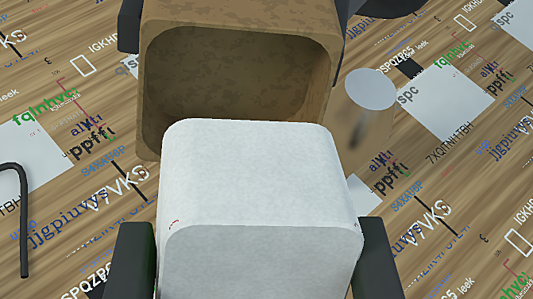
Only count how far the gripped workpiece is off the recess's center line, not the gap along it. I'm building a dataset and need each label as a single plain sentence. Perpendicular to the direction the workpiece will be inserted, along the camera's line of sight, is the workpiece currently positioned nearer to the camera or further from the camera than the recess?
It is positioned further from the camera.
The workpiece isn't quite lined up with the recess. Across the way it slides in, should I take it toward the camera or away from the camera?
toward
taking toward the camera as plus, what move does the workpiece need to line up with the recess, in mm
+1 mm
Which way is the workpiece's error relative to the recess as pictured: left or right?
Right
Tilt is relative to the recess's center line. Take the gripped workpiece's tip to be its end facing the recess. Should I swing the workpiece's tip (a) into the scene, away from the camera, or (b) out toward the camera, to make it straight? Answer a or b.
b
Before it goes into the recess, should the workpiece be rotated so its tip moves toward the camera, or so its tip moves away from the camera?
It should be rotated so its tip moves toward the camera.
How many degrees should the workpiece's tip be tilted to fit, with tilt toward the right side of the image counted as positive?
4°
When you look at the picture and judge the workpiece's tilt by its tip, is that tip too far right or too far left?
The tip is too far left.
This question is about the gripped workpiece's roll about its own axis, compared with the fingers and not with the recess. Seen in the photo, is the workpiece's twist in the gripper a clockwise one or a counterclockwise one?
It's a clockwise twist.
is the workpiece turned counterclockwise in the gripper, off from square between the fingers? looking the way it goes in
no
